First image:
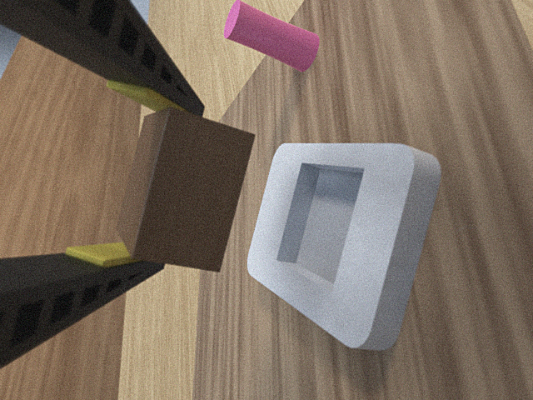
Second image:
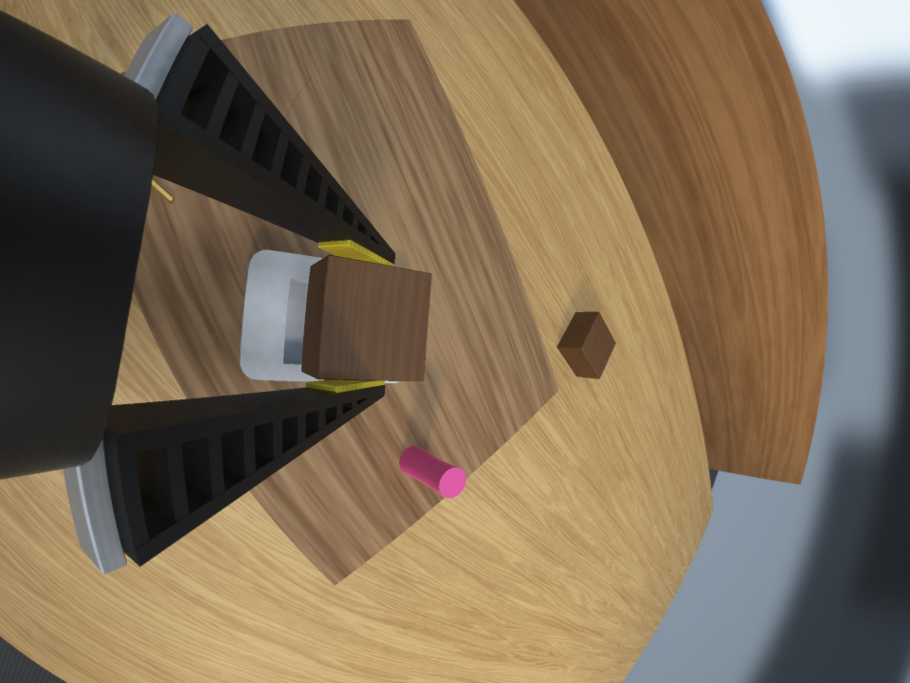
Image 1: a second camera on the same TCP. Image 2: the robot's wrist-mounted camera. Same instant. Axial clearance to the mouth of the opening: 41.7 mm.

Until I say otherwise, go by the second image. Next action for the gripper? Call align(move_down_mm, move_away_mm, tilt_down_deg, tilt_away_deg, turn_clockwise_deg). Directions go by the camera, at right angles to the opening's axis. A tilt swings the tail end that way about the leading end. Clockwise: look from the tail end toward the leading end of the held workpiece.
align(0.0, 0.0, 0, 0, 0)
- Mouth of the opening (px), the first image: (315,219)
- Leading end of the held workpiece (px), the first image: (215,195)
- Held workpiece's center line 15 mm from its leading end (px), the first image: (174,185)
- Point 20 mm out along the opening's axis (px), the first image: (270,209)
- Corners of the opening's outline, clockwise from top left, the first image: (301,162), (364,168), (332,291), (276,260)
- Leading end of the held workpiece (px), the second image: (353,323)
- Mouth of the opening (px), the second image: (326,324)
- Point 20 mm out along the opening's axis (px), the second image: (337,323)
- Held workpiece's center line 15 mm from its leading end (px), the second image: (366,322)
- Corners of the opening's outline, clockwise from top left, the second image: (290,278), (367,288), (361,367), (283,363)
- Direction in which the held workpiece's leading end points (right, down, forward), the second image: [-0.60, -0.03, 0.80]
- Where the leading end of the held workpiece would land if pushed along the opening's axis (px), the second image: (326,324)
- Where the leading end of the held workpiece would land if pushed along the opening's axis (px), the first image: (315,219)
